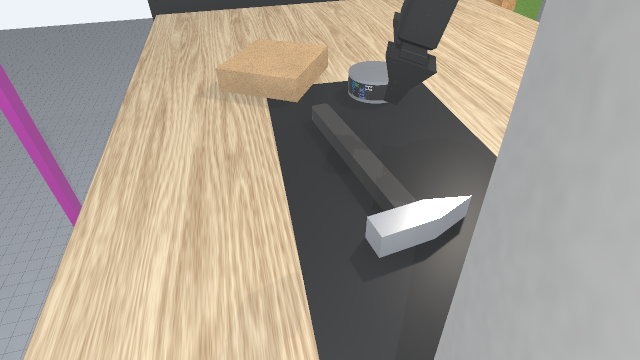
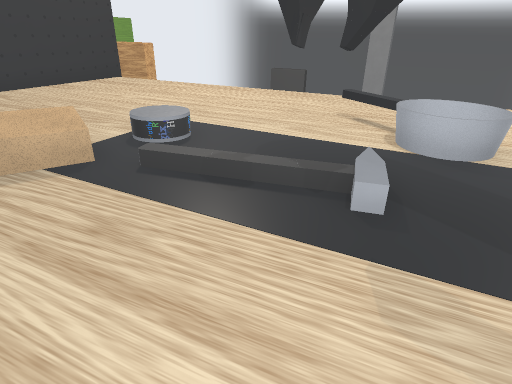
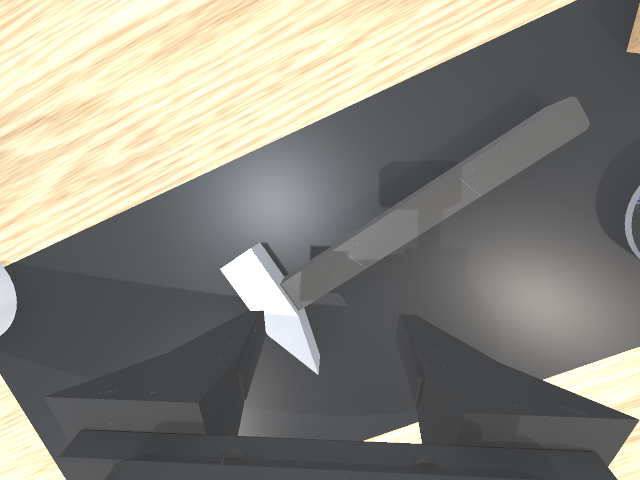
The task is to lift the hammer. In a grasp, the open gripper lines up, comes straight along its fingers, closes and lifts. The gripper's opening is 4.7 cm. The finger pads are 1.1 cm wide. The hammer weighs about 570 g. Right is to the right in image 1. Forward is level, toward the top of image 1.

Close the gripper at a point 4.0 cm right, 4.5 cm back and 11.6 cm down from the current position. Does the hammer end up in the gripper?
Yes.
